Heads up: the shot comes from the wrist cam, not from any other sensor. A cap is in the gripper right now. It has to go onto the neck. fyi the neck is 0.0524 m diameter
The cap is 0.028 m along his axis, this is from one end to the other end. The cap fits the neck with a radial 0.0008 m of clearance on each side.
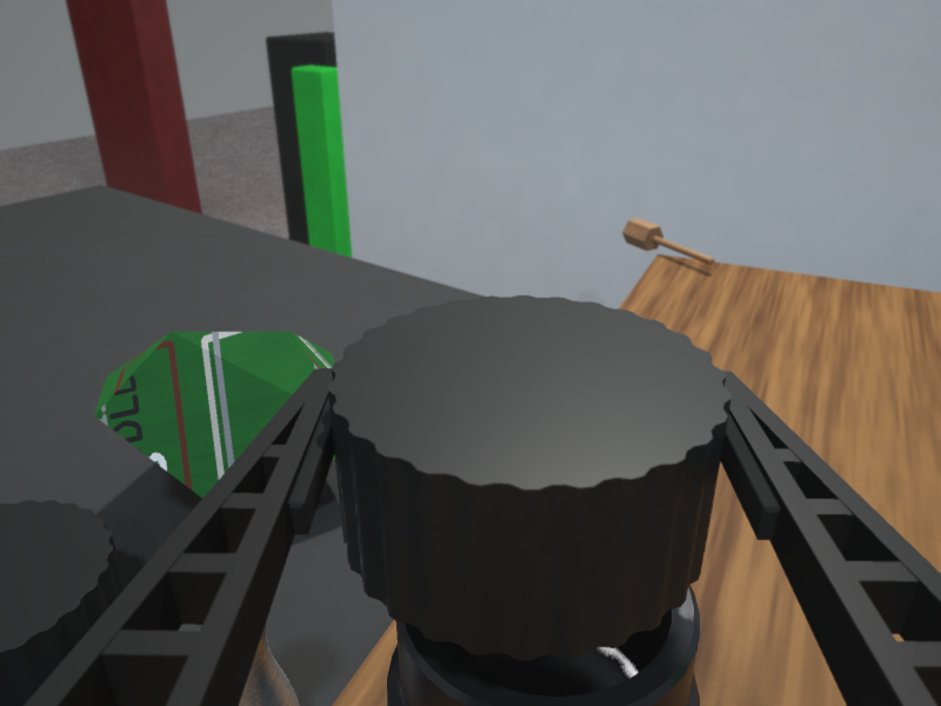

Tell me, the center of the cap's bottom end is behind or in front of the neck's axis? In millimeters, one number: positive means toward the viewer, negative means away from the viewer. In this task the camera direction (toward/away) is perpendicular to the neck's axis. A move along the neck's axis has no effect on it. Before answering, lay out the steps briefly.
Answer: Bottom at (521, 517), neck at (545, 591)
Gap along the axis ≈ 14.0 mm
Pushed straight on, it lands at (519, 580)
Its miss has a component of 9.3 px away from the viewer
Scale that way ≈ 4.11 px/mm
Offset = 9.3 / 4.11 = 2.3 mm
Answer: -2.3
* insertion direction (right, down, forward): [0.01, 0.89, 0.45]
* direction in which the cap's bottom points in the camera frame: [0.01, 0.89, 0.45]
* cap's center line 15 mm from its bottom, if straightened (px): (524, 442)
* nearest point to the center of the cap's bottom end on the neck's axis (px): (548, 527)
